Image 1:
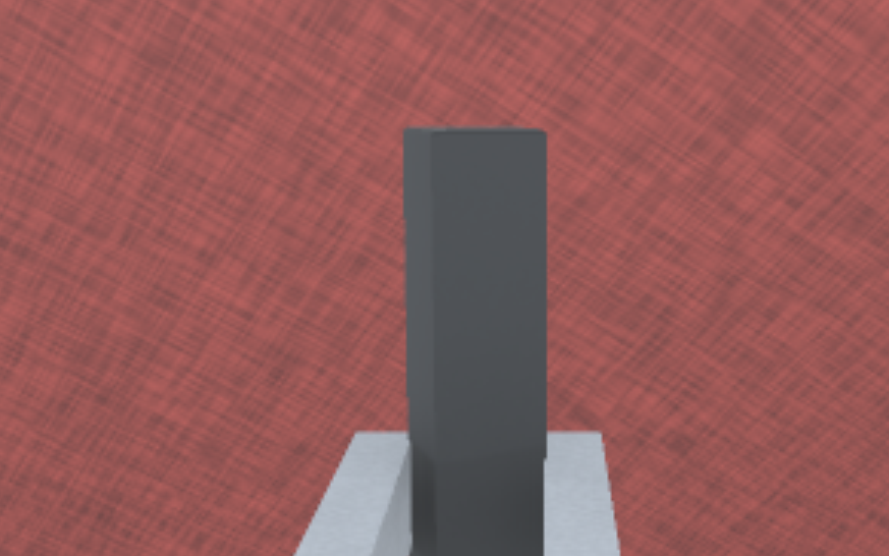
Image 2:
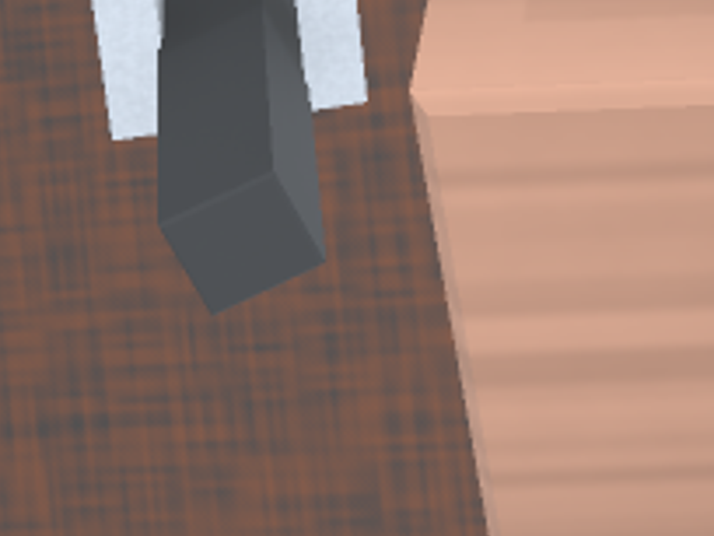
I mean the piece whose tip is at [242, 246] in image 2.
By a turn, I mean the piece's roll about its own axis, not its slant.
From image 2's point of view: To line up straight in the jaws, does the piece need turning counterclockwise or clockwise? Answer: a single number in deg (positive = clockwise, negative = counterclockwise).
19.1

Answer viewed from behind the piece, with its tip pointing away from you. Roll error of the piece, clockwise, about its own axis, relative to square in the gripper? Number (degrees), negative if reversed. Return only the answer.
19.1
